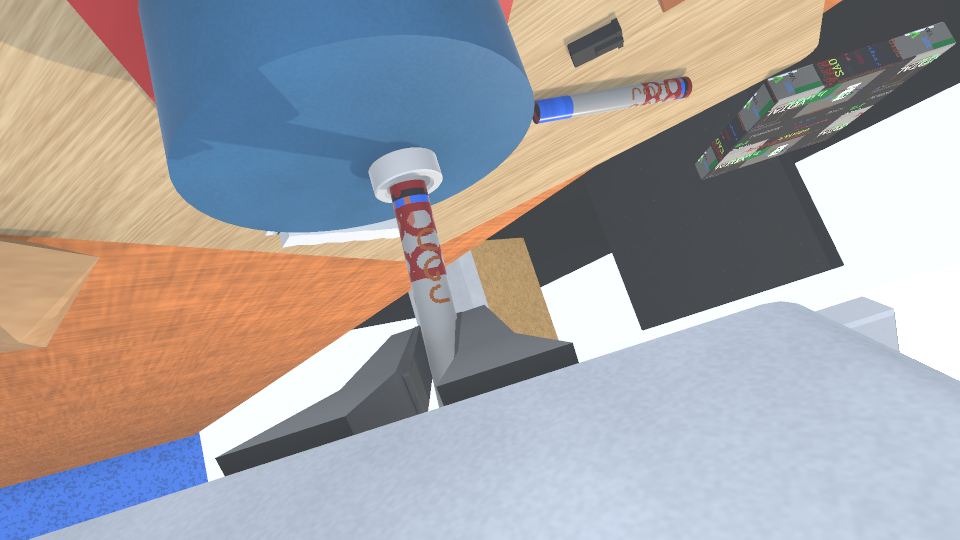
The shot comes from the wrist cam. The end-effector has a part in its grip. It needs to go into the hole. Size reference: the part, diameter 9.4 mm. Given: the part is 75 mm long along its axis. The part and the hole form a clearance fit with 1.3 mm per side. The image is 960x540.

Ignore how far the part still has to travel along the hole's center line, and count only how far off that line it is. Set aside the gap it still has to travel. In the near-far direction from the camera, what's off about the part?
It's too near the camera.
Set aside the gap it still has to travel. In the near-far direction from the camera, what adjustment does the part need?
Move it farther from the camera.
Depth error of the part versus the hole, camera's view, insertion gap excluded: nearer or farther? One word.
nearer
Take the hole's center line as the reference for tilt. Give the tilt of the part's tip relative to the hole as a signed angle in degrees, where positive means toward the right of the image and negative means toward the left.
+4°
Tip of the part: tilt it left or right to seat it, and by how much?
Left by 4°
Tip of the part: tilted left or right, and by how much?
Right by 4°
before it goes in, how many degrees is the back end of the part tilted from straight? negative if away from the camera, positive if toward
-9°
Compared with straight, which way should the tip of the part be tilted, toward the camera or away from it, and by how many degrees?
Away from the camera, 9°
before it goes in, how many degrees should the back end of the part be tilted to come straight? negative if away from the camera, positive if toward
+9°
